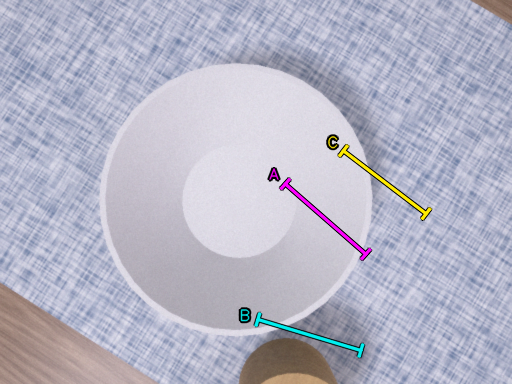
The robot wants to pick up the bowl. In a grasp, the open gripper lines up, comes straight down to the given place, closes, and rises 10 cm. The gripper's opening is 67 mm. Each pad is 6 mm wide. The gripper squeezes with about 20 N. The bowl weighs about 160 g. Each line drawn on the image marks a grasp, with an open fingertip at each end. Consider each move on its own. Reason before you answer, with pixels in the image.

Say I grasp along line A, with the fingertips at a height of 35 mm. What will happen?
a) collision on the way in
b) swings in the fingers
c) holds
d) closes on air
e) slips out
Open fingertips: [285, 183] and [365, 254]
Way in: clear.
The fingers overlap it by 19 mm from their tips.
Width at the pads: 20 mm
Once gripped, the pads press on it about 30° from head-on.
Weight: about 160 g
Center of mass: [238, 199], 71 mm horizontally from the middle of where it's gripped
That's more twist than the pads can resist.
Answer: b

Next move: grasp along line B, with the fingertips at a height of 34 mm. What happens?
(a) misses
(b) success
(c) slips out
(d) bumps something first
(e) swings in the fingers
Open fingertips: [257, 319] and [360, 350]
Way in: a finger hits the bowl at [256, 332].
Answer: d
